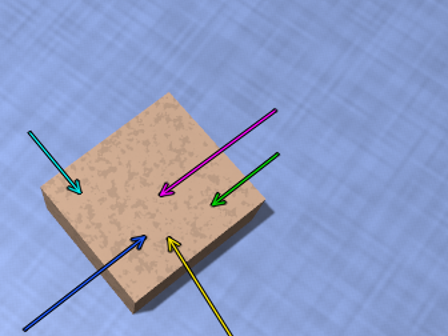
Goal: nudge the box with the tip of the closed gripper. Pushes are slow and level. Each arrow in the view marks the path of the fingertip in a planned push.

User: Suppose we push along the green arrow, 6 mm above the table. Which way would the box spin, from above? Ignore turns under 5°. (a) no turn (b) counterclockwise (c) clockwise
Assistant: c

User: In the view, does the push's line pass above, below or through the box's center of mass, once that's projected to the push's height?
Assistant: Below it

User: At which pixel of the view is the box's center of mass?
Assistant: (150, 204)

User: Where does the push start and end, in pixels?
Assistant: From (277, 154) to (212, 204)
